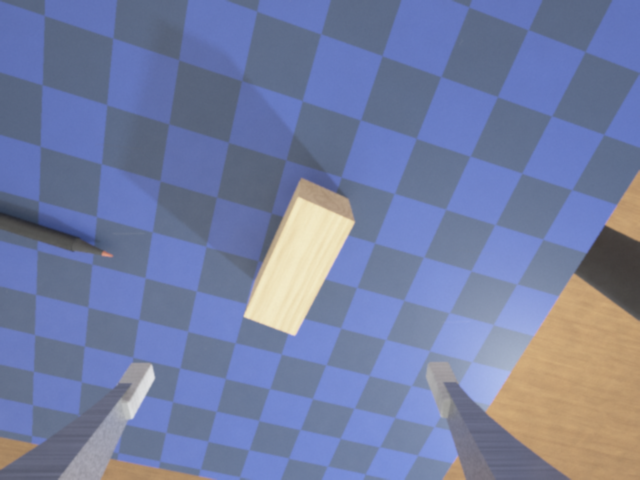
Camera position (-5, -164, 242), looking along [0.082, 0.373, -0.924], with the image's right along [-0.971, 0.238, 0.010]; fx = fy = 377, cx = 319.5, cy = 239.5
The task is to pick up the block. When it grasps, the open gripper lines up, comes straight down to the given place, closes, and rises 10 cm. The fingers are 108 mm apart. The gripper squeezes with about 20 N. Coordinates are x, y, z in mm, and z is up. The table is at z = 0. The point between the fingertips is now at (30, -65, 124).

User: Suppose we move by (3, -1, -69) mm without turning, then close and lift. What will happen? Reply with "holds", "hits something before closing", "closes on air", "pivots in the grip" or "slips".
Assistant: closes on air

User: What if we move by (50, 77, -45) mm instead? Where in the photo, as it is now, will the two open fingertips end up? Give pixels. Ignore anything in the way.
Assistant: (157, 433) and (339, 432)

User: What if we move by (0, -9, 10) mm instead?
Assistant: (133, 371) and (430, 370)

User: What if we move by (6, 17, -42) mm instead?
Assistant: (188, 340) and (396, 339)

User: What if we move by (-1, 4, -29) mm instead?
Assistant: (183, 332) and (413, 332)

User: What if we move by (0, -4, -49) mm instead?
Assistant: (189, 297) and (399, 297)

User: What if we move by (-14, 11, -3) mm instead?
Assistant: (198, 378) and (460, 377)

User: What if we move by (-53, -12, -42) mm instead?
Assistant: (282, 268) and (509, 267)
